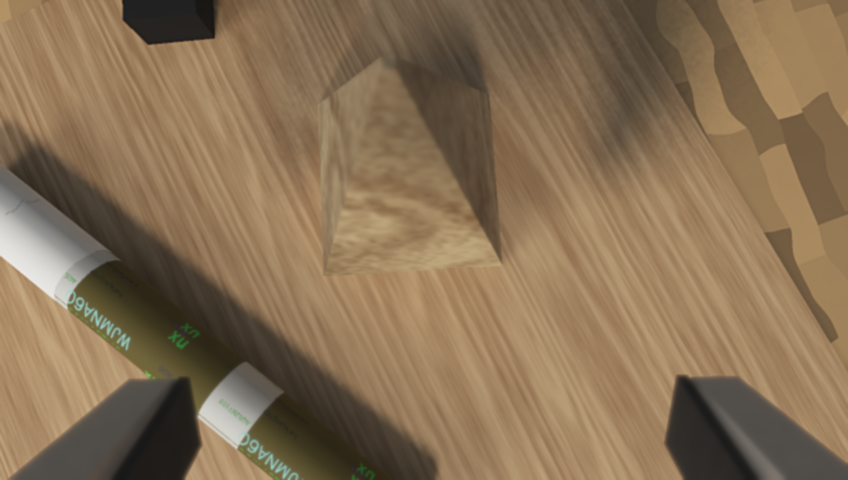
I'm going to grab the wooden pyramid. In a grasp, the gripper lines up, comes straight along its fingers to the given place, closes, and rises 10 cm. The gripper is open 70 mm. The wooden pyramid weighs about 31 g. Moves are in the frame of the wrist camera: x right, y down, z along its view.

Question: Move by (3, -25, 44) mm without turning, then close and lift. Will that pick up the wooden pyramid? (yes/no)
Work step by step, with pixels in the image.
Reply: Open fingertips: (287, 242) and (602, 240)
Their height above the table: 19 mm
Way in: clear.
The fingers overlap it by 5 mm from their tips.
They meet a corner or a slope.
That's too steep for friction to hold.
Answer: no

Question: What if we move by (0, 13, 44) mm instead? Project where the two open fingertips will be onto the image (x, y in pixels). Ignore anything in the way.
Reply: (272, 411) and (587, 409)

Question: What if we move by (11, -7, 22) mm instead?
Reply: (302, 341) and (680, 339)

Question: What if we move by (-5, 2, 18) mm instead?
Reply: (209, 394) and (599, 392)
